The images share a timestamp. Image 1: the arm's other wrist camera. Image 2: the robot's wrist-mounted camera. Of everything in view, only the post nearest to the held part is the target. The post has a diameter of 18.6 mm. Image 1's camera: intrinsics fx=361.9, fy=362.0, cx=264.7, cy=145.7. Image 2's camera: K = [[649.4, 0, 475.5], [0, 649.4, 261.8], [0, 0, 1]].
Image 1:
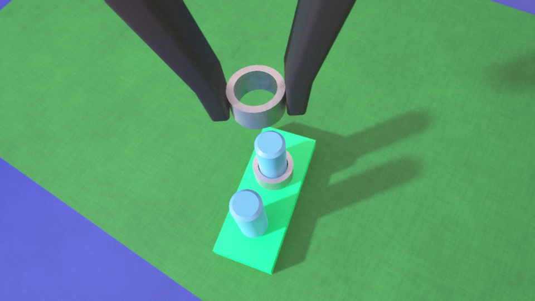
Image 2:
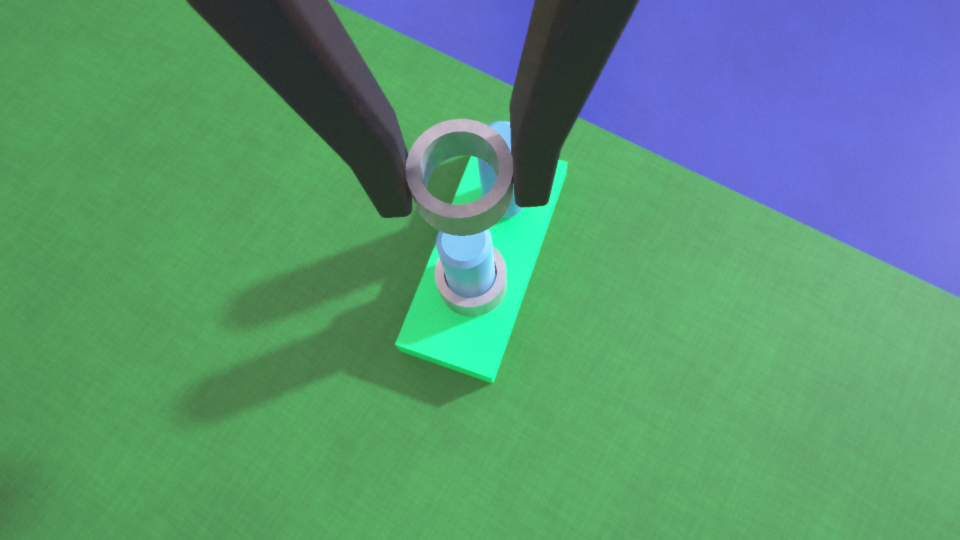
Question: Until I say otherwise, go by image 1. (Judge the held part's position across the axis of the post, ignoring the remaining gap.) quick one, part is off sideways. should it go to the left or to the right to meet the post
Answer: to the right
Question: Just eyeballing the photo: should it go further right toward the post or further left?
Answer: It should go further right.
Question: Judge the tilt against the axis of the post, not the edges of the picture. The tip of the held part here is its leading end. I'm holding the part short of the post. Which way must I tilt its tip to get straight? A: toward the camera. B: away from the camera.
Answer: B
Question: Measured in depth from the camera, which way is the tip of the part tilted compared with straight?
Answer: Toward the camera
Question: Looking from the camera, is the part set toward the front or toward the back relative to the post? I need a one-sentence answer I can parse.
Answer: It is set toward the back.
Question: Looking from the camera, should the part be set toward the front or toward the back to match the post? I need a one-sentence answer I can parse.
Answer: It should be set toward the front.
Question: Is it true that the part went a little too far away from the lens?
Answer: Yes
